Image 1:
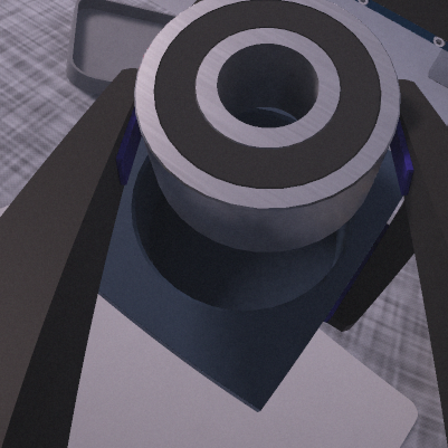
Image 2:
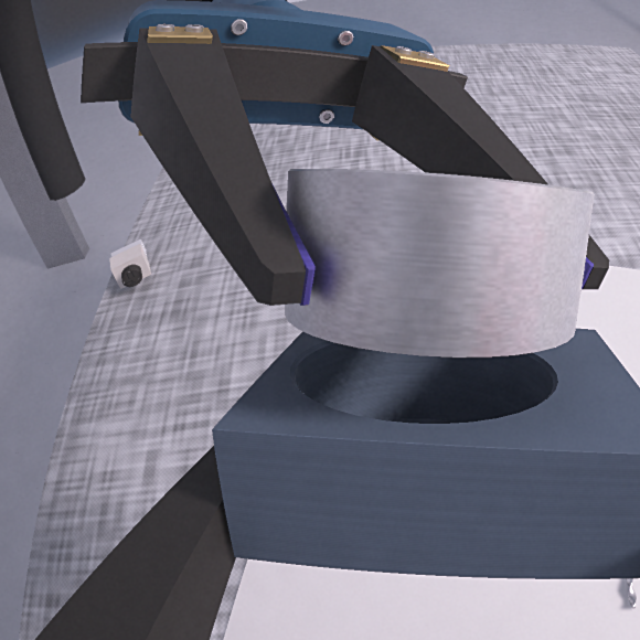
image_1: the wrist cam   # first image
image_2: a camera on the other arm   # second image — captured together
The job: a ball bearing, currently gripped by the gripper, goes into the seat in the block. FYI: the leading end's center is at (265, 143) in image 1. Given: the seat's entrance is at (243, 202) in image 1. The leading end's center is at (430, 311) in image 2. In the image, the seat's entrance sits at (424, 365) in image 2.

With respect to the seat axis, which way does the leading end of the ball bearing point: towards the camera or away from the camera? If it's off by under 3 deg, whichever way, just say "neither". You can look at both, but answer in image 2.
neither

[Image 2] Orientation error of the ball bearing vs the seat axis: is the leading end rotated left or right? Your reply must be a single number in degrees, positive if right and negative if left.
-1.2

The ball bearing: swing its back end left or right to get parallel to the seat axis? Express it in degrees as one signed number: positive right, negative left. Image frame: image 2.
-1.2

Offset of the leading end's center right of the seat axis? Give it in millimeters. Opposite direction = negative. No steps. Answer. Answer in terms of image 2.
0.7

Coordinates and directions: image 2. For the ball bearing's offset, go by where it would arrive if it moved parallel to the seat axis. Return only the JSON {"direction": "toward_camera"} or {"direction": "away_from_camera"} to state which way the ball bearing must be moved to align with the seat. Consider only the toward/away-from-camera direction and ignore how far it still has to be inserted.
{"direction": "away_from_camera"}

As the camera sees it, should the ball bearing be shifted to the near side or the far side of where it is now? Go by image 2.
the far side
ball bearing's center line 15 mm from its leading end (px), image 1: (267, 104)
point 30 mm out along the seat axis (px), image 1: (244, 136)
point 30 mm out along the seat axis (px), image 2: (433, 198)
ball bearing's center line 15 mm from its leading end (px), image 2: (438, 217)
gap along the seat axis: 12.5 mm
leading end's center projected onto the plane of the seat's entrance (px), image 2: (427, 384)
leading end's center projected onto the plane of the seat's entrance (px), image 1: (262, 169)

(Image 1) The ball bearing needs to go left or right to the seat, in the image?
Left

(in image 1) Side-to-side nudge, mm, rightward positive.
-3.9 mm

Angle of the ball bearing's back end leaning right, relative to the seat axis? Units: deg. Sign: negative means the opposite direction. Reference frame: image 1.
-1.4
